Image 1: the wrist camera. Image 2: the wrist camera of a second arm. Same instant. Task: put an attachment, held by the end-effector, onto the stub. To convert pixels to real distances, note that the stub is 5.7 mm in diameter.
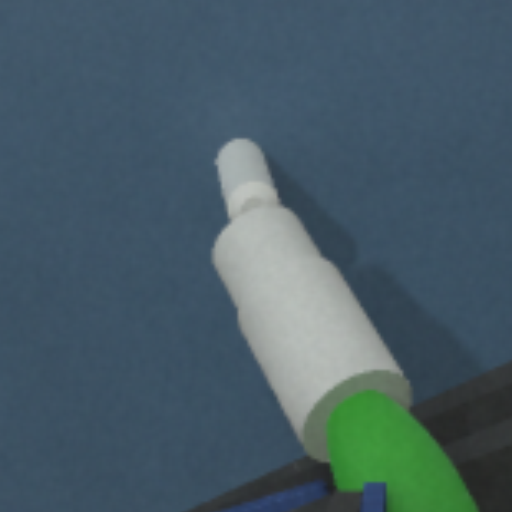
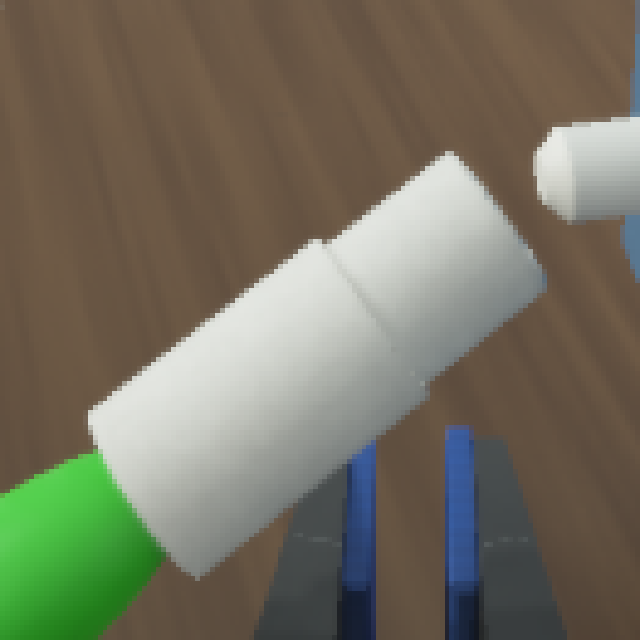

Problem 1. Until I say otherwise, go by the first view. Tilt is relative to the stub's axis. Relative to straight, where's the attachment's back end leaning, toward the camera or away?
It's leaning away from the camera.
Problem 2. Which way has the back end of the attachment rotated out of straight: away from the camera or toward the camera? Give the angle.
Away from the camera, 28°
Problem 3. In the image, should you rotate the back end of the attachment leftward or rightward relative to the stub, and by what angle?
Leftward, 10°
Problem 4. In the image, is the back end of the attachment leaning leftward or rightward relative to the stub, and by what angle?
Rightward, 10°
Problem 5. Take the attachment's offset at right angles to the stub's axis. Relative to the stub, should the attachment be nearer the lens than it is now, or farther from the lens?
Nearer
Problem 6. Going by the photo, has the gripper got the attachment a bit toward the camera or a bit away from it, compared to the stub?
A bit away from the camera, 2.7 mm.
